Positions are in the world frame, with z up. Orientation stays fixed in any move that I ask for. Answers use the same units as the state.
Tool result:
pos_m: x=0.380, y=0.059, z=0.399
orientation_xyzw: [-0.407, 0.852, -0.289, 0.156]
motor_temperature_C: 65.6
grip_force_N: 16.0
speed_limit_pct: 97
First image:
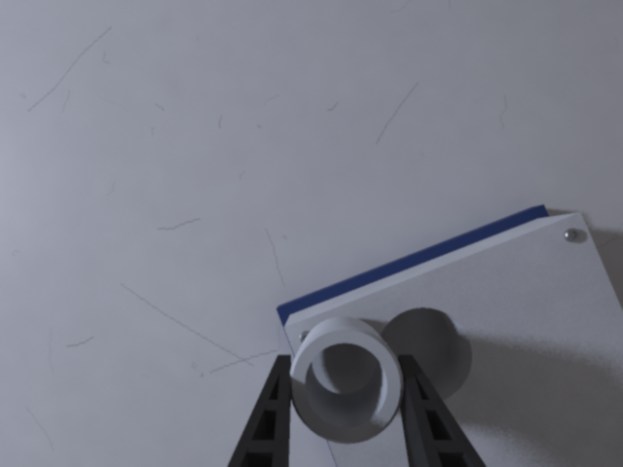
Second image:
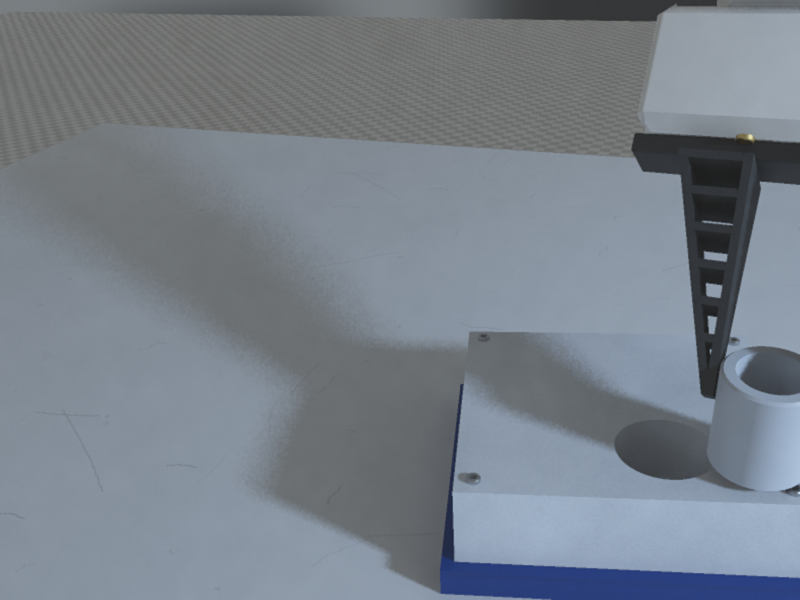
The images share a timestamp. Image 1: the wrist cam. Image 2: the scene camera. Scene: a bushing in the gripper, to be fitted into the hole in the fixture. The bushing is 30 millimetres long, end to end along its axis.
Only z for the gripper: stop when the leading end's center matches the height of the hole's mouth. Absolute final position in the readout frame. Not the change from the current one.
x=0.380, y=0.059, z=0.395
